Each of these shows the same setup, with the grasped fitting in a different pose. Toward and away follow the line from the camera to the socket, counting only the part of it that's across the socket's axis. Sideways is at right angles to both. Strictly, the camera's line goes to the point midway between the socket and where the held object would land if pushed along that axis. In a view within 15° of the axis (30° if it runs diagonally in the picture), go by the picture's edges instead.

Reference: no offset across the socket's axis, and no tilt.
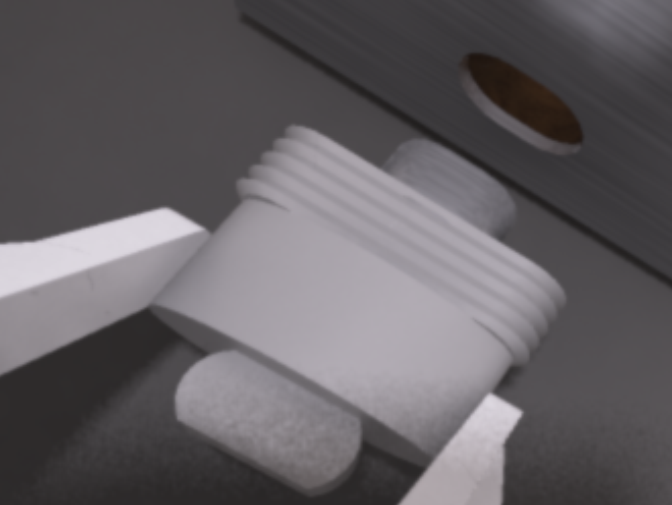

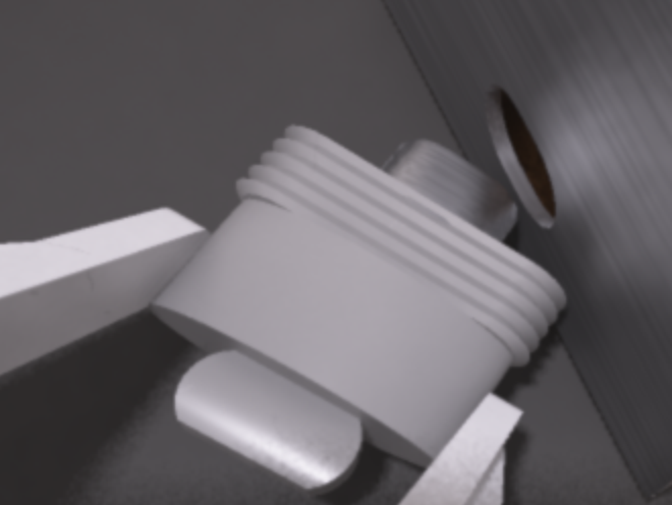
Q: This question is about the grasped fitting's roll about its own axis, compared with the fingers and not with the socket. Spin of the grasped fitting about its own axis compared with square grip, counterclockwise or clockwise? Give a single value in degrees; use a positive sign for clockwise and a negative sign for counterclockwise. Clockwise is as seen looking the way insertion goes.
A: 0
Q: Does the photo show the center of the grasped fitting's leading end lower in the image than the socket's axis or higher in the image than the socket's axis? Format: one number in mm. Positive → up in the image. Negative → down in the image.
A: -1
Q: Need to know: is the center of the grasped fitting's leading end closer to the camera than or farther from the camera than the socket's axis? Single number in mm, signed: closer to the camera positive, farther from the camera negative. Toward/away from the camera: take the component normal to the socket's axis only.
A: -8
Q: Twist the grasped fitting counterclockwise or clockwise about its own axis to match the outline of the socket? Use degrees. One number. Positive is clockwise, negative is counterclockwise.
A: 0
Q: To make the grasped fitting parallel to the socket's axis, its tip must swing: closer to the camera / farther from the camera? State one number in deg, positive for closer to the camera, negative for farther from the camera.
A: 15
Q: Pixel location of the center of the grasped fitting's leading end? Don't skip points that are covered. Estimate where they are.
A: (461, 181)
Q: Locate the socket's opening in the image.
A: (519, 157)

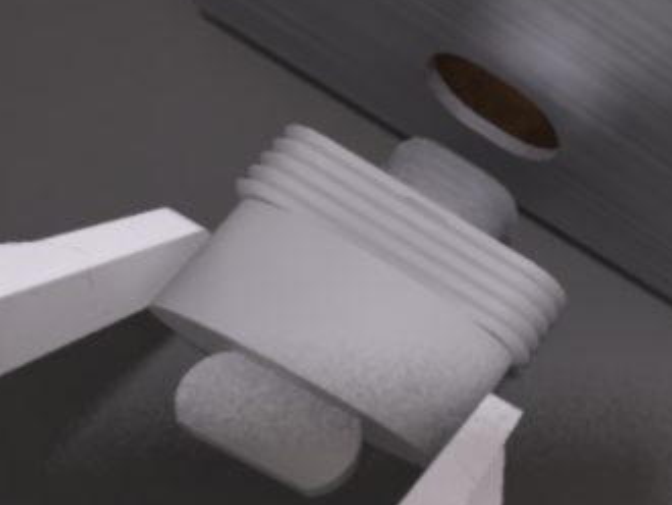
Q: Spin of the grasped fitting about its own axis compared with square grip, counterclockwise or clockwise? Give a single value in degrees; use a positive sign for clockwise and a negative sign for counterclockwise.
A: 0
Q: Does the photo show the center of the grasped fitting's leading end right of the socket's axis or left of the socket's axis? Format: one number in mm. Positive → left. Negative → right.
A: -3
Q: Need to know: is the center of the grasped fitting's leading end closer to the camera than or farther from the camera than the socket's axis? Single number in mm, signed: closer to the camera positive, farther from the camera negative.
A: -6
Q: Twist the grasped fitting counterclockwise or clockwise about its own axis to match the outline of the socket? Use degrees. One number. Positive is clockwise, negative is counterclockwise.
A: 0
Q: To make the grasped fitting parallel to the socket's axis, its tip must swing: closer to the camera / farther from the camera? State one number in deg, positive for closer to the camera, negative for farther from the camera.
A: 0
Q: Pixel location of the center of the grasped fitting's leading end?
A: (461, 180)
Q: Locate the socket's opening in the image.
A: (492, 109)

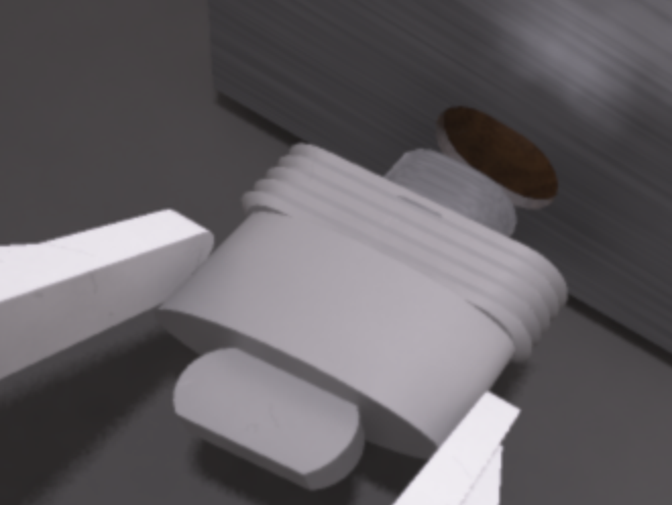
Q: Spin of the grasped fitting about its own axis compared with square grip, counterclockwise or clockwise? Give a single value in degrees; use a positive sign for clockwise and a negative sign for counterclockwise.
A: -12
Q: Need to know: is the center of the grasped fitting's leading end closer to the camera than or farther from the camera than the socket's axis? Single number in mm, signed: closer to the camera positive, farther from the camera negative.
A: 4
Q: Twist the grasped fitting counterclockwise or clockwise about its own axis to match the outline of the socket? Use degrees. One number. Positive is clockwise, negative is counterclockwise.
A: 9
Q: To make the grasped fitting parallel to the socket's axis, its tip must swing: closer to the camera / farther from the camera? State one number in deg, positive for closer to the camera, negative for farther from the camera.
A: -5
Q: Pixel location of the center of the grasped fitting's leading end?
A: (461, 191)
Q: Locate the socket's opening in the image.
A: (496, 159)

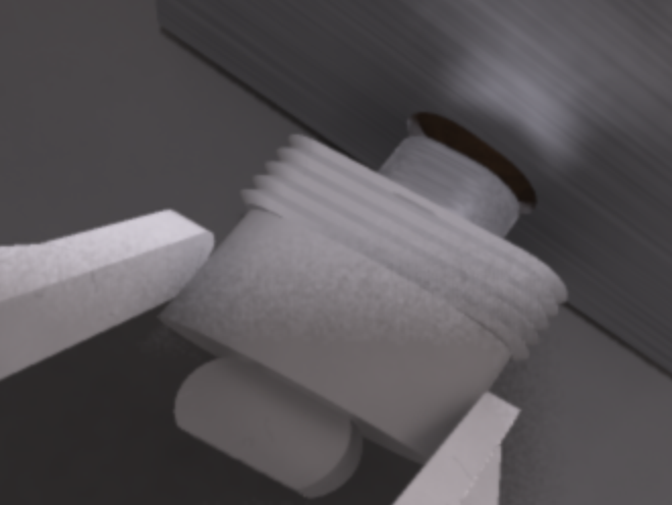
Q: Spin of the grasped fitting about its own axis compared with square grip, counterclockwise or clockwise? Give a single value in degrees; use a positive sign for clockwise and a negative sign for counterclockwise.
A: -12
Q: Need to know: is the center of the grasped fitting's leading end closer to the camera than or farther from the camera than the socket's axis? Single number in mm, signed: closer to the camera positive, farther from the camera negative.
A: 3
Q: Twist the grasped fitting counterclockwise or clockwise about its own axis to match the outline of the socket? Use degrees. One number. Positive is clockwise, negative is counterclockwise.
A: 20
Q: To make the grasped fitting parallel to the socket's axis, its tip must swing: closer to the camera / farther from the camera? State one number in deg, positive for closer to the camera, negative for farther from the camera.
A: -5
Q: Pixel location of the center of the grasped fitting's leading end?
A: (463, 176)
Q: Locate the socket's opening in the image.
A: (472, 165)

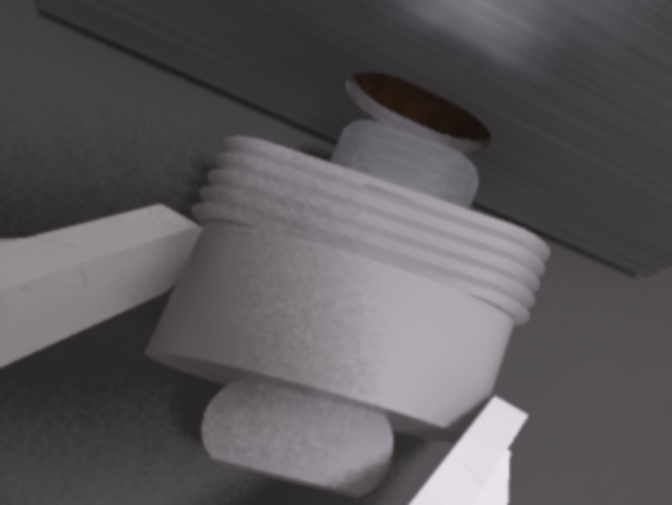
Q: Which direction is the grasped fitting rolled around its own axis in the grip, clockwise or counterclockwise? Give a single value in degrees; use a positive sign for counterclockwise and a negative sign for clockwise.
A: -1
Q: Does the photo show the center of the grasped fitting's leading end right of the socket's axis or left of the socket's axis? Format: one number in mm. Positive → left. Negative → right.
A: -1
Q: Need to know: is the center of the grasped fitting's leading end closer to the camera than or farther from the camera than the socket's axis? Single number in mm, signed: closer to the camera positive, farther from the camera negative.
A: 6
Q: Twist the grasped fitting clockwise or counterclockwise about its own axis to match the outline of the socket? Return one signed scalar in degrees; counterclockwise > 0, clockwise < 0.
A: -14
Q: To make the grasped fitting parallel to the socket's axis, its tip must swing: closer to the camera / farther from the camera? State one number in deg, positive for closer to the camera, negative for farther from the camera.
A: 0
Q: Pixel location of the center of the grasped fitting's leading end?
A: (414, 153)
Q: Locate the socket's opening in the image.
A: (420, 115)

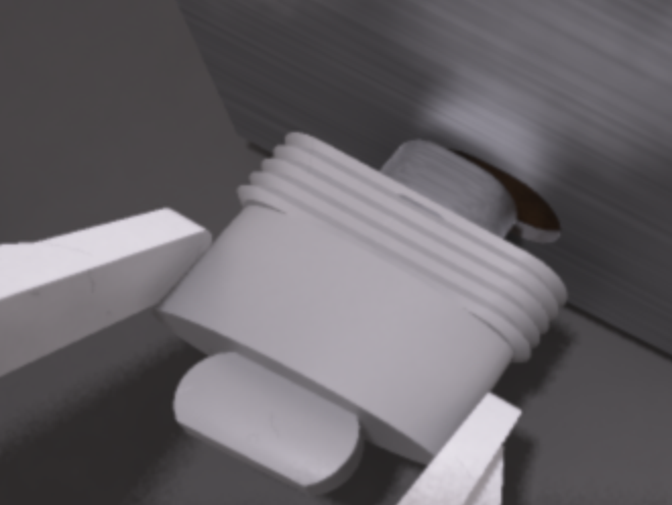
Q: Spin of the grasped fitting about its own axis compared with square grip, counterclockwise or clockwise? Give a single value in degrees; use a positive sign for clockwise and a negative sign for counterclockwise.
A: -7
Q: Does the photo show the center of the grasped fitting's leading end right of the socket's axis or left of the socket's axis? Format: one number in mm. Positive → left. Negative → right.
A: 5
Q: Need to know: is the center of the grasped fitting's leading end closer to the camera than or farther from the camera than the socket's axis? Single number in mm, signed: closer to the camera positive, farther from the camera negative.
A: 1
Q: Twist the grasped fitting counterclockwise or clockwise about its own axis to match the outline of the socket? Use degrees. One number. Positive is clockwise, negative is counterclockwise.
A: -4
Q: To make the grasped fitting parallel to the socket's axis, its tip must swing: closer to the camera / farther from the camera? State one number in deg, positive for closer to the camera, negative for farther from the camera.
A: 0
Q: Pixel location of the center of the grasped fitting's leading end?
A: (461, 181)
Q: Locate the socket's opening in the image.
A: (496, 197)

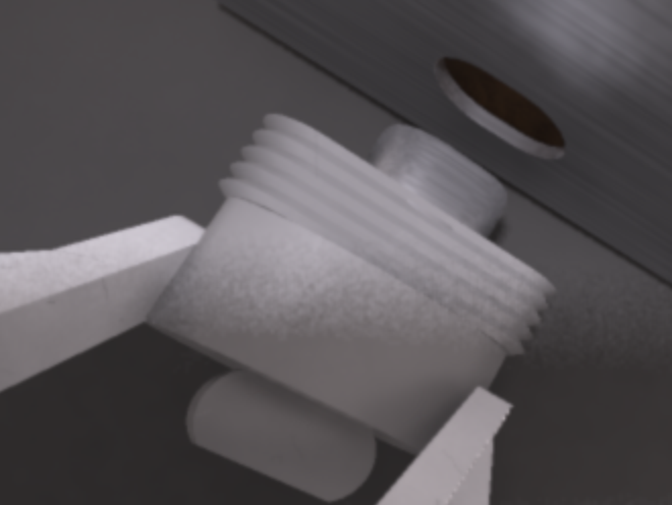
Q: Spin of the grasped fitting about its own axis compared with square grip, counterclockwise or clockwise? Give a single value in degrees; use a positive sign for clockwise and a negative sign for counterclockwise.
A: 21
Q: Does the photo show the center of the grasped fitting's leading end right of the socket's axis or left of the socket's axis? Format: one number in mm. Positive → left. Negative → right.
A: 1
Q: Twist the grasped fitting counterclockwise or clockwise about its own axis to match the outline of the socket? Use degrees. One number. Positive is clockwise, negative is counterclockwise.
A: -21
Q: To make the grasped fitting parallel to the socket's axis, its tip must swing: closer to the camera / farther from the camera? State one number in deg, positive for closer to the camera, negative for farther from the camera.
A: -2
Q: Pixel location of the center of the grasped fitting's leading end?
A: (449, 164)
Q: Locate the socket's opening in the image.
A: (500, 110)
